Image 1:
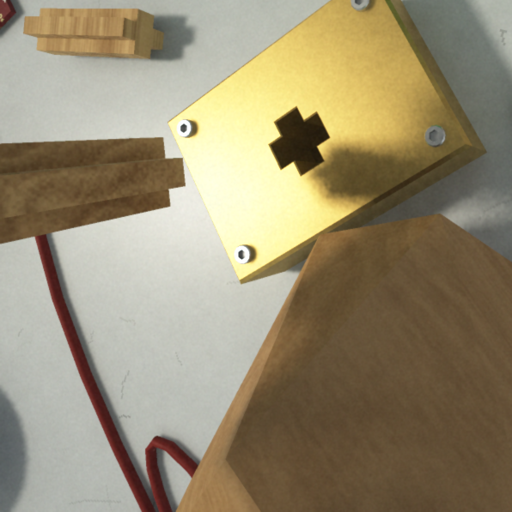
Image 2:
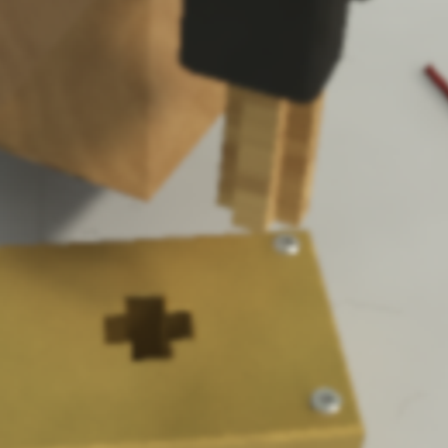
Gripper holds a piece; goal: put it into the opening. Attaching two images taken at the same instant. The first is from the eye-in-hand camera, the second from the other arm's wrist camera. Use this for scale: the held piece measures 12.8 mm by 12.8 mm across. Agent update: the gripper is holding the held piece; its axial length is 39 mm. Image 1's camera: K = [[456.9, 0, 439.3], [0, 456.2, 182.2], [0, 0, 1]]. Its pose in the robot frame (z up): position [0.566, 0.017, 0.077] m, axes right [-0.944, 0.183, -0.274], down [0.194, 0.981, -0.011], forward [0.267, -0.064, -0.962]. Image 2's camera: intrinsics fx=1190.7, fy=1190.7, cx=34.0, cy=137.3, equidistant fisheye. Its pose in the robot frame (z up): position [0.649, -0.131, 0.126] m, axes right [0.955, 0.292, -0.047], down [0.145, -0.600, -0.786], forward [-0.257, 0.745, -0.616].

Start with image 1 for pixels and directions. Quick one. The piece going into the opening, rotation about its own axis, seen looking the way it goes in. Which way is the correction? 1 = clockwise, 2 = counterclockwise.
2
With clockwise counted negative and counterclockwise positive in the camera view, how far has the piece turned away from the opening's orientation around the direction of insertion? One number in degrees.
-29.8°
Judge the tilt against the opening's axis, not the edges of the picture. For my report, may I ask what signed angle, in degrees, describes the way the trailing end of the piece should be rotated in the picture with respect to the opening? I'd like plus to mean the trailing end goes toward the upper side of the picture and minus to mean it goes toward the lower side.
+7.9°
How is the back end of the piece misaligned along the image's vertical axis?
Tilted down
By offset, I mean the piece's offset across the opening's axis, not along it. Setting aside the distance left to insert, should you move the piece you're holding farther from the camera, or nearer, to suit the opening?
Nearer
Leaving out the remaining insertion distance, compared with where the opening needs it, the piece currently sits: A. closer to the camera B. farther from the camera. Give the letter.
B
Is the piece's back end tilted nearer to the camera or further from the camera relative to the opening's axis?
Nearer
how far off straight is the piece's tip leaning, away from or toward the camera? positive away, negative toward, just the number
+2.1°
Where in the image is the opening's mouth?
[298, 141]
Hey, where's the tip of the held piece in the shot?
[155, 172]
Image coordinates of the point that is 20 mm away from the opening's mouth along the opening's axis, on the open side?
[236, 130]
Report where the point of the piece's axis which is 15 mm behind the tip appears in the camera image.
[72, 182]
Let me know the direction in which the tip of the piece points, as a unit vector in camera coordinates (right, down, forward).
[0.25, -0.13, 0.96]
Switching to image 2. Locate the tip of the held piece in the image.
[262, 208]
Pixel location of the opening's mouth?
[148, 325]
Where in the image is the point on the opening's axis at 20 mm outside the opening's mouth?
[150, 233]
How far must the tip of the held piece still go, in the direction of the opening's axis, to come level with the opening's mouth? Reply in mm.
24.1 mm
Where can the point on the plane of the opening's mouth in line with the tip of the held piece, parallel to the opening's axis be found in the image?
[250, 320]
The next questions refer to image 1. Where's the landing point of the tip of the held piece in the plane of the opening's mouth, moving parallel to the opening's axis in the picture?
[244, 175]
